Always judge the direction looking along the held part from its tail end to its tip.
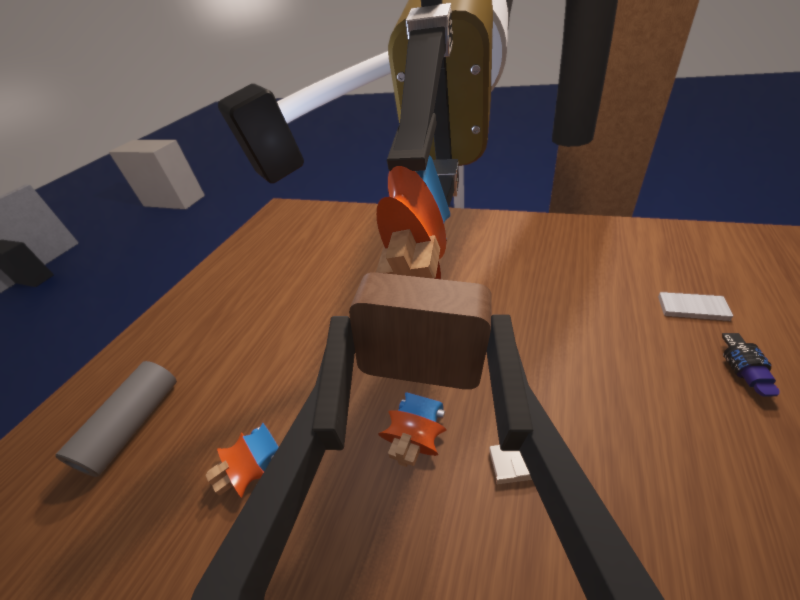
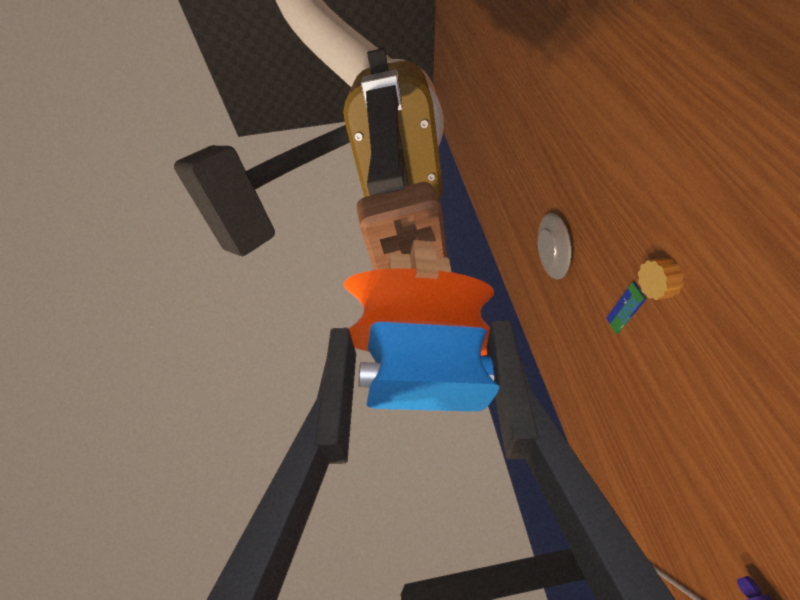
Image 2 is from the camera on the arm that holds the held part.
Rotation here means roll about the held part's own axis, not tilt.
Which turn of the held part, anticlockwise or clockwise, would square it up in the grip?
Anticlockwise
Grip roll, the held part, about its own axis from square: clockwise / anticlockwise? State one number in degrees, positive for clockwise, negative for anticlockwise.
12
